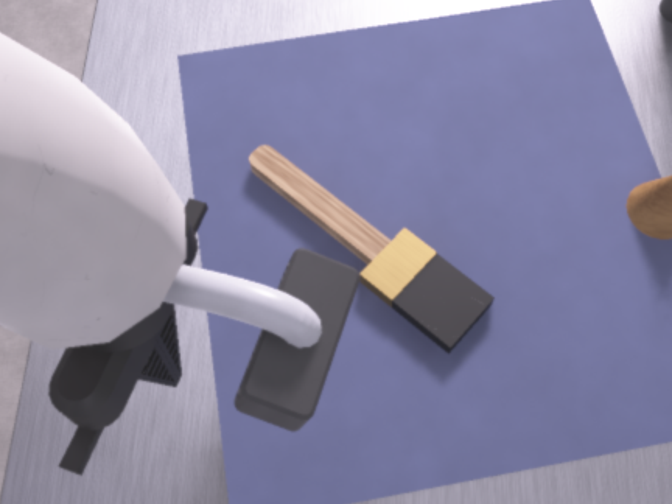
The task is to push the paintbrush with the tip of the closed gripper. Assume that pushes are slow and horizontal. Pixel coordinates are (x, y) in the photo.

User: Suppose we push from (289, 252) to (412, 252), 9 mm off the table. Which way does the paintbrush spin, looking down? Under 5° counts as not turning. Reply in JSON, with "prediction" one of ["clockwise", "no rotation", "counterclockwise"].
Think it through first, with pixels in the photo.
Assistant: In the photo, it goes mostly right.
The center of mass is at (378, 252).
The push's line passes through the center of mass.
Pushing right, through the center of mass, slides it with almost no turn.
Answer: {"prediction": "no rotation"}
